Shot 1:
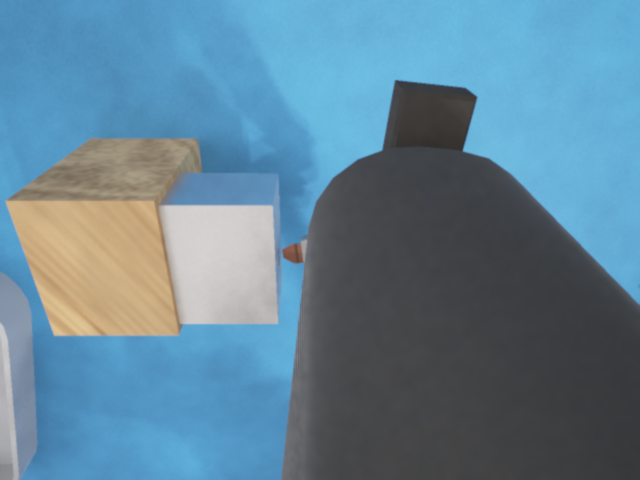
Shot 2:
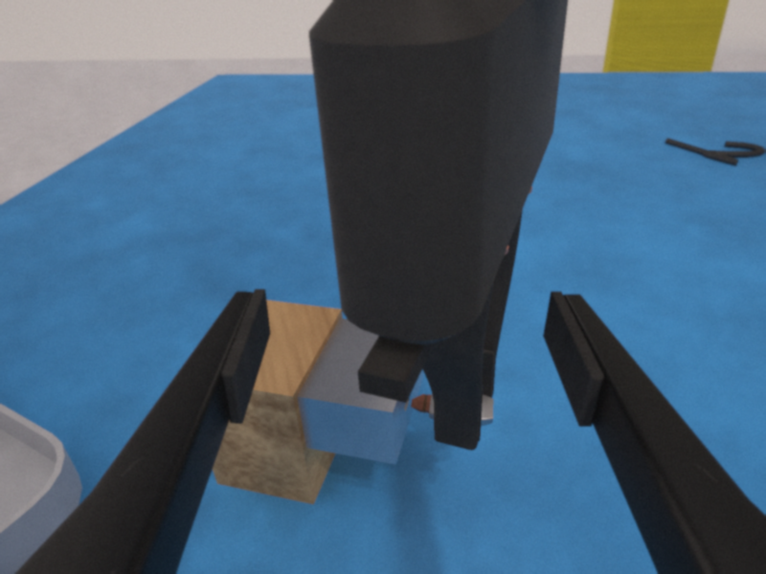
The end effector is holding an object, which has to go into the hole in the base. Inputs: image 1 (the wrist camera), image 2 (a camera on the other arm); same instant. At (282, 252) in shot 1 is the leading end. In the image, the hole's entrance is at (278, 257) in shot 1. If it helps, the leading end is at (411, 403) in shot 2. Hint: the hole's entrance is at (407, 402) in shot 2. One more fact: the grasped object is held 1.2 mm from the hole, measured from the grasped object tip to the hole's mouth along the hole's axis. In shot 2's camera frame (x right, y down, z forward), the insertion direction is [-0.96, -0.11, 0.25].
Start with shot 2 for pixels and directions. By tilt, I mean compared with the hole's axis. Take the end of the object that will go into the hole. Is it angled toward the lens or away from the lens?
Toward the lens

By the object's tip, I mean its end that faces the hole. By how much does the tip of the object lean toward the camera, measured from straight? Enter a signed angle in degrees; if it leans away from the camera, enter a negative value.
4°

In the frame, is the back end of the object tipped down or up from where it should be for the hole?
up

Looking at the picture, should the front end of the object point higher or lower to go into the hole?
higher

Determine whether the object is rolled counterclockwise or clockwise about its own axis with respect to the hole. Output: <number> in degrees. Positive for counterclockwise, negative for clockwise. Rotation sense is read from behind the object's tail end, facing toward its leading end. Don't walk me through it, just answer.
0

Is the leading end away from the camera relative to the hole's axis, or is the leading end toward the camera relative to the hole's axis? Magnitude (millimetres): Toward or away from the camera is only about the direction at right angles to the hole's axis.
Away, 1.5 mm

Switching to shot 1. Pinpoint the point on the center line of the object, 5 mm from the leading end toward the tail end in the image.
(297, 251)

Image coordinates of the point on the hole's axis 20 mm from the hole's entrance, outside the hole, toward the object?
(340, 257)

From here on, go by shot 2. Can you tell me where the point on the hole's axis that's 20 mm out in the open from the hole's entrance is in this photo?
(466, 412)

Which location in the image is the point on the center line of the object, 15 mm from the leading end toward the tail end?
(455, 407)

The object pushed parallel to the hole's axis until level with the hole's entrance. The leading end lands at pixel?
(407, 403)

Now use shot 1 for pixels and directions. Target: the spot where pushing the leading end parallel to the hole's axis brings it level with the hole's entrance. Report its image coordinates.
(278, 252)
